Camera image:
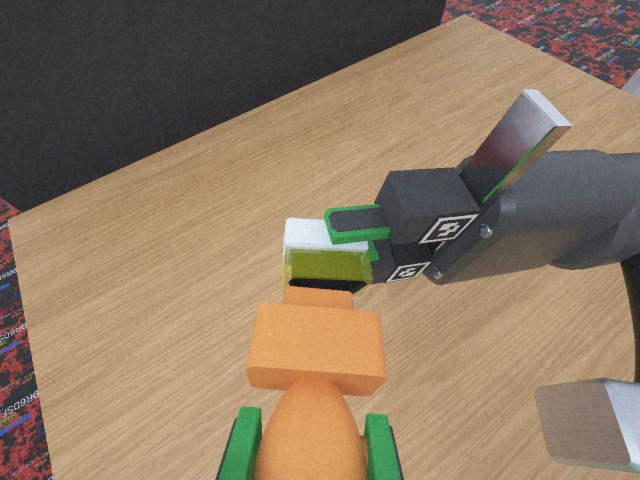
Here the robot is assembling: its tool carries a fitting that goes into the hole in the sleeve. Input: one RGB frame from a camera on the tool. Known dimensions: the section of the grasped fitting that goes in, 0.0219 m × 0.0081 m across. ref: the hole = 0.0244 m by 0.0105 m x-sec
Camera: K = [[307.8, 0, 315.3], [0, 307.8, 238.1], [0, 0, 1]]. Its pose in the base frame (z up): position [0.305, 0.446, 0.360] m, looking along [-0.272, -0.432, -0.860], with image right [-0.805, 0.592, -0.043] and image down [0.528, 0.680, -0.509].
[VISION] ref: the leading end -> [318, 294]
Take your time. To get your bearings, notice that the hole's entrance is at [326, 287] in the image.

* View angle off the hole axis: 66.7°
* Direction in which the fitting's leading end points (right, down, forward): [0.05, -0.77, 0.64]
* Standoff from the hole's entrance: 2.7 mm
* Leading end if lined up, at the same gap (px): [326, 294]
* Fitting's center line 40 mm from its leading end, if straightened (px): [324, 437]
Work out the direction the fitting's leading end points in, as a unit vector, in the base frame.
[-0.62, -0.77, -0.16]
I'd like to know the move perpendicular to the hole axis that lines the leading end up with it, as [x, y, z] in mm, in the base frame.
[-2.4, 1.7, -0.8]
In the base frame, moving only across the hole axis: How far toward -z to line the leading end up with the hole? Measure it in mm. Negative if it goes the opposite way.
0.8
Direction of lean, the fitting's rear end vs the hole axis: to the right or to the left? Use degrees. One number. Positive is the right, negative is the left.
-4.4
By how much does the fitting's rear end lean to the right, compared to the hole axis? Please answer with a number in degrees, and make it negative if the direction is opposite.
-4.4
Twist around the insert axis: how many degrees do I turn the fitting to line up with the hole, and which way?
3.8°, clockwise
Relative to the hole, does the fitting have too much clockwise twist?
No.
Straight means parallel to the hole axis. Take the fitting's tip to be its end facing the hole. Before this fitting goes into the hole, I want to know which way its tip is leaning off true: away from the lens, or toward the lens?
Away from the lens
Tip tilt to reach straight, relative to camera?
7.2° toward the camera.
